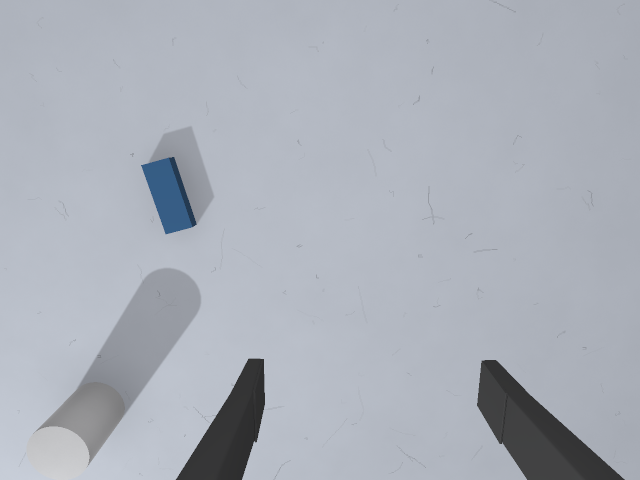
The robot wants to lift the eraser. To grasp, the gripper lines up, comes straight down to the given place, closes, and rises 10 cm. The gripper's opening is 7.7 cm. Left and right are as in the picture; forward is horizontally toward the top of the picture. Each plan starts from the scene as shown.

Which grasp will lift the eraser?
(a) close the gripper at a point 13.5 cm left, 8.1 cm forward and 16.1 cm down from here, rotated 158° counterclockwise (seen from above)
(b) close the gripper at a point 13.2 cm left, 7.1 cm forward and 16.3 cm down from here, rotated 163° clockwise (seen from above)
(b)

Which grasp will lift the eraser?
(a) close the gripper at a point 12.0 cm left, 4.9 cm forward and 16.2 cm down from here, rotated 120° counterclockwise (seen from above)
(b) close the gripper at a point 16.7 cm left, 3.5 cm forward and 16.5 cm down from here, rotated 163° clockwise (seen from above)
(a)

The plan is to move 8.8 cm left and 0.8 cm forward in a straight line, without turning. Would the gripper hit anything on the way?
No.

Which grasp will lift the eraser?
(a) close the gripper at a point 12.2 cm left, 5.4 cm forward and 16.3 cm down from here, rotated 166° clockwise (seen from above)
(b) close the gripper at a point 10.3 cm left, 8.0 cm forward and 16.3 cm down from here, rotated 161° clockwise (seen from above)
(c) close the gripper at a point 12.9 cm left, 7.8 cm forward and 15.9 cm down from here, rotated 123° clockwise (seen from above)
(a)

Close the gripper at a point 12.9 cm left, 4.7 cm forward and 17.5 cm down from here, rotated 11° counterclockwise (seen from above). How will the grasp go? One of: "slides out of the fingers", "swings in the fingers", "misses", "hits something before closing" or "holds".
hits something before closing

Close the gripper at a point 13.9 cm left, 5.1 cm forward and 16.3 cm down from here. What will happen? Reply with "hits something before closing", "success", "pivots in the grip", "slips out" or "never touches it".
success

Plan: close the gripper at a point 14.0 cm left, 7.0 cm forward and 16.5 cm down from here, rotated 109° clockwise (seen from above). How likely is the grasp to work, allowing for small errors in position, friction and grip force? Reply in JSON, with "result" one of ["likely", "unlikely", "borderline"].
{"result": "unlikely"}

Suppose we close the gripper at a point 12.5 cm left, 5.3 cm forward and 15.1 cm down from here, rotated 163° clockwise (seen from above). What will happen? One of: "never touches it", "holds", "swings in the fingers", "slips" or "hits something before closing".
never touches it
